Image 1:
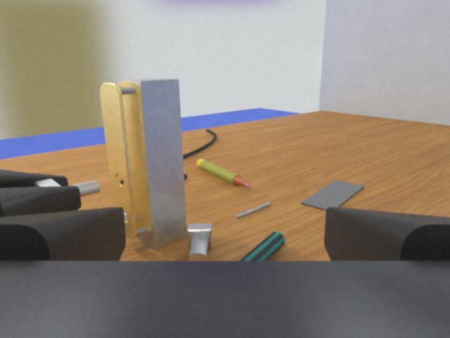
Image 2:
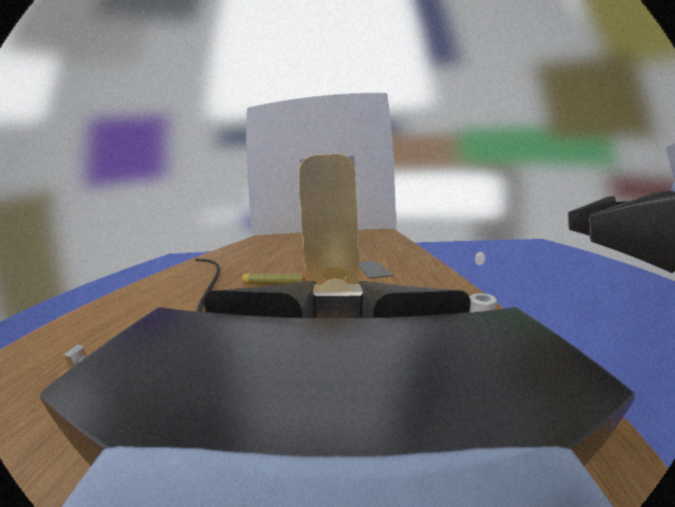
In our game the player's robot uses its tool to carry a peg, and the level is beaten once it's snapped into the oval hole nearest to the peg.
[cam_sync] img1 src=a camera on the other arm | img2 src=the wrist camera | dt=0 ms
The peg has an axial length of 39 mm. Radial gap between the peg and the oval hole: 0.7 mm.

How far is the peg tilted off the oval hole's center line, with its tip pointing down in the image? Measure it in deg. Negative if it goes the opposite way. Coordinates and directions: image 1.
1
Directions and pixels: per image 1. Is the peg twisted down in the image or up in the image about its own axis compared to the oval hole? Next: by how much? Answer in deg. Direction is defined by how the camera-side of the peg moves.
down, 3 deg
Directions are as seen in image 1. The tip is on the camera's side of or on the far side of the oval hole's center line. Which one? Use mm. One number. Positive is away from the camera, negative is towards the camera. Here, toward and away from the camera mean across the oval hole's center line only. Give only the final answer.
0
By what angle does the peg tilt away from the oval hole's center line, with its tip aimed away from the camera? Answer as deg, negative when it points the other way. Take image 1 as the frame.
3
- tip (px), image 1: [96, 186]
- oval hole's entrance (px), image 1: [119, 179]
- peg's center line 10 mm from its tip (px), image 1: [83, 189]
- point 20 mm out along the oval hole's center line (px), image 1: [94, 185]
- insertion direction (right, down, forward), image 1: [0.74, -0.21, 0.64]
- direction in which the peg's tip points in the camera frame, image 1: [0.71, -0.19, 0.67]
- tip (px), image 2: [335, 286]
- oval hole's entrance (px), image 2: [334, 275]
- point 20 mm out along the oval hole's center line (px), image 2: [334, 286]
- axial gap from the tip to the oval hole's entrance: 19 mm
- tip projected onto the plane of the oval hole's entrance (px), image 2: [335, 276]
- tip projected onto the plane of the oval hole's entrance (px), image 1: [119, 180]
